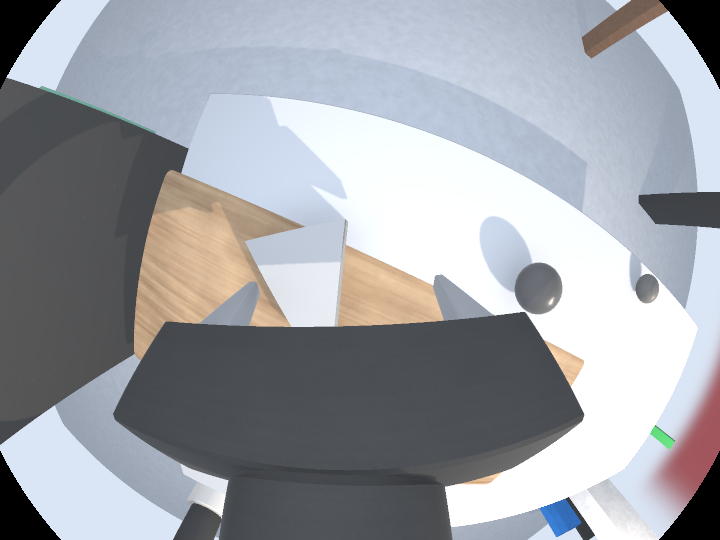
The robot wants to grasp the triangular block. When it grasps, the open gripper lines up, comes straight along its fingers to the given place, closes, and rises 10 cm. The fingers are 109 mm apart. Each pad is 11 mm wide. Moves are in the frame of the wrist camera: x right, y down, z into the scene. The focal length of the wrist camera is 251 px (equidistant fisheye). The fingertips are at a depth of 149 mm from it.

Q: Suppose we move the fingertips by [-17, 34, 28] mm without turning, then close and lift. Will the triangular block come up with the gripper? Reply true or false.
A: true

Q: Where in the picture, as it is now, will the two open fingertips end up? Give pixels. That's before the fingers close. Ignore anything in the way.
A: [254, 329] and [398, 327]

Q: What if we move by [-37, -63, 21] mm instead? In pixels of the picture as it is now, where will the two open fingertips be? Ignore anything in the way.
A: [229, 202] and [372, 190]

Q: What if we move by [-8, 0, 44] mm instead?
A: [270, 283] and [407, 279]
